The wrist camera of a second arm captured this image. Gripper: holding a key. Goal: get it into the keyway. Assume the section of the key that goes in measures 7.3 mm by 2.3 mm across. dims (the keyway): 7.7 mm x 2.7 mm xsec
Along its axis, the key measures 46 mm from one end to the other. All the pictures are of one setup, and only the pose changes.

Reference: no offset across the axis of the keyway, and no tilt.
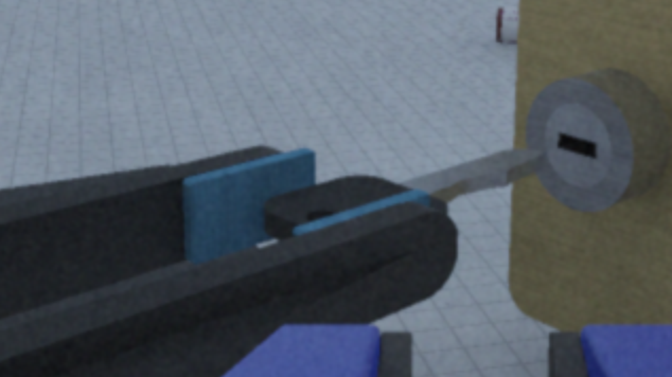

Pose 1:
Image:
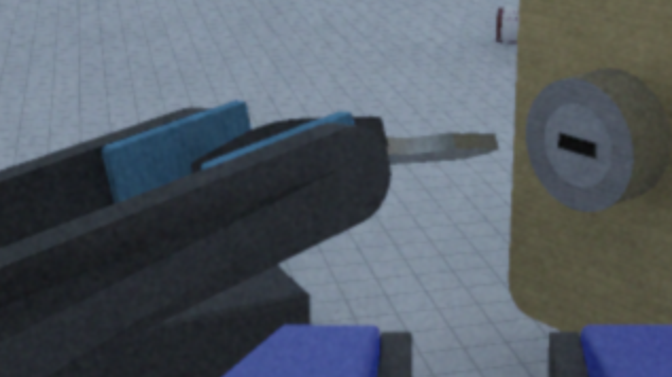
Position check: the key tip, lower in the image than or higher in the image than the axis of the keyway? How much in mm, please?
higher, 4.1 mm
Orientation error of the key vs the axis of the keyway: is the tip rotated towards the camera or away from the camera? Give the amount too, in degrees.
away, 4°
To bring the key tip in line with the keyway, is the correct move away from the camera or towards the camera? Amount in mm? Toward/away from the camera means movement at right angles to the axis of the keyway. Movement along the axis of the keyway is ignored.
away, 2.0 mm
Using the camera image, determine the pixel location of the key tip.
[492, 143]
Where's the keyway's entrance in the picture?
[577, 145]
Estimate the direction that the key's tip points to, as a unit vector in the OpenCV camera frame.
[0.70, 0.02, 0.72]

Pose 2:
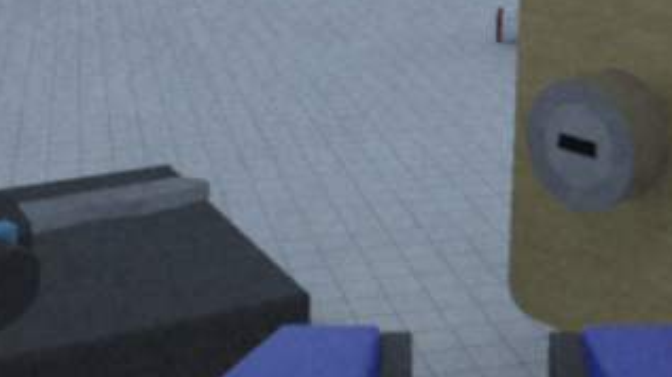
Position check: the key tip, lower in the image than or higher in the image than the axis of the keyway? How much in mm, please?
higher, 9.7 mm
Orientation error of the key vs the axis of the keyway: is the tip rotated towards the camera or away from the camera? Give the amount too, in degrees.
towards, 12°
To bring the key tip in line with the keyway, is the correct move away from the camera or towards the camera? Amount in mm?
towards, 33.1 mm
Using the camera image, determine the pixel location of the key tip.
[207, 188]
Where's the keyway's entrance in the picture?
[577, 145]
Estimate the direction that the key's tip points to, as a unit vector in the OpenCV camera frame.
[0.84, -0.10, 0.53]

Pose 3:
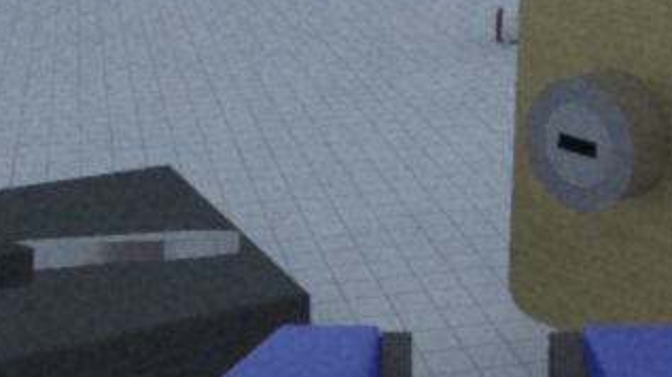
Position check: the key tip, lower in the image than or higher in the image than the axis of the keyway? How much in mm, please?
higher, 1.8 mm
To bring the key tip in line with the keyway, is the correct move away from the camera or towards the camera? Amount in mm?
towards, 0.7 mm
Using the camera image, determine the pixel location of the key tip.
[234, 241]
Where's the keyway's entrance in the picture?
[577, 145]
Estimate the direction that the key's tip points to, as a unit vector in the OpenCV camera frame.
[0.74, 0.05, 0.67]
